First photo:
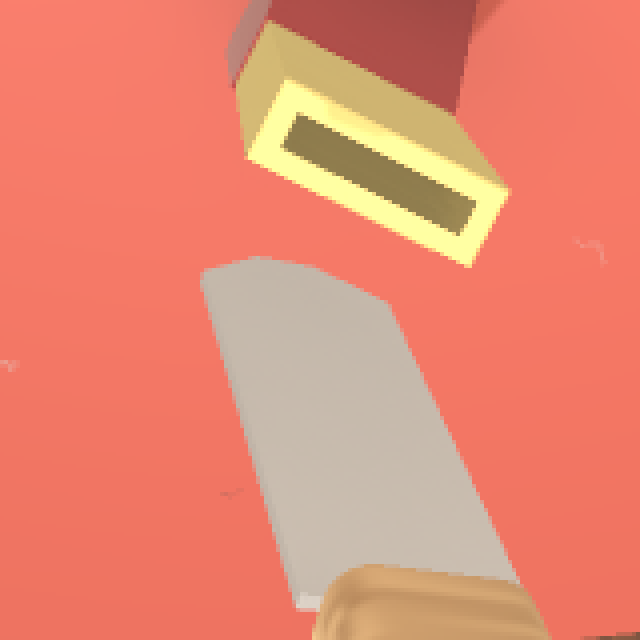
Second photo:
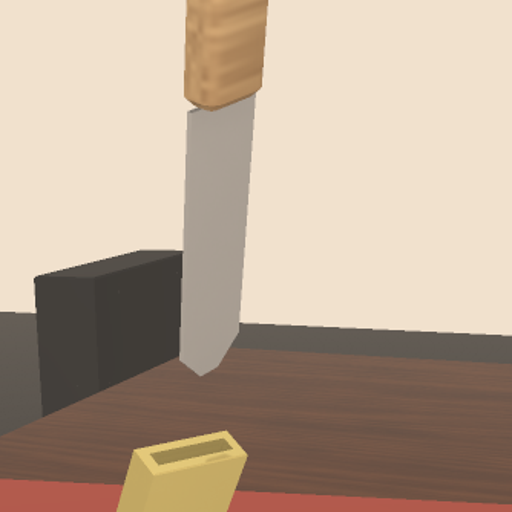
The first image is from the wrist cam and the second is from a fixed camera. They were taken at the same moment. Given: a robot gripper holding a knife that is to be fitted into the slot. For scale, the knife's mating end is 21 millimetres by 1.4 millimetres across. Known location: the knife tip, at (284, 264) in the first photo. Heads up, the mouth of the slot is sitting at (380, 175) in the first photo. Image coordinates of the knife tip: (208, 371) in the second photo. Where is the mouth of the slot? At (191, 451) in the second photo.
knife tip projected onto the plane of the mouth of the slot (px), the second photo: (192, 419)
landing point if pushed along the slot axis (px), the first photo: (278, 233)
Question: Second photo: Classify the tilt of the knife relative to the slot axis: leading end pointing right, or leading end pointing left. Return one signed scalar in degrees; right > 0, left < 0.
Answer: 12
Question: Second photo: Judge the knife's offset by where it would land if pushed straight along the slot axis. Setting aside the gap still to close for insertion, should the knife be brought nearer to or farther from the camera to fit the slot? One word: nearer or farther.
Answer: nearer
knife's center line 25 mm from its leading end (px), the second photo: (212, 289)
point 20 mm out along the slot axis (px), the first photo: (395, 207)
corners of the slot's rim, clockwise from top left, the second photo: (149, 453), (223, 438), (233, 449), (158, 465)
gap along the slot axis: 17 mm
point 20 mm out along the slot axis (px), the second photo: (211, 392)
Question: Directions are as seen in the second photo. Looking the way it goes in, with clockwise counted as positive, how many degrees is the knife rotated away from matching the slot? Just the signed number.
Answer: -13
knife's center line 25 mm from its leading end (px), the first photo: (321, 360)
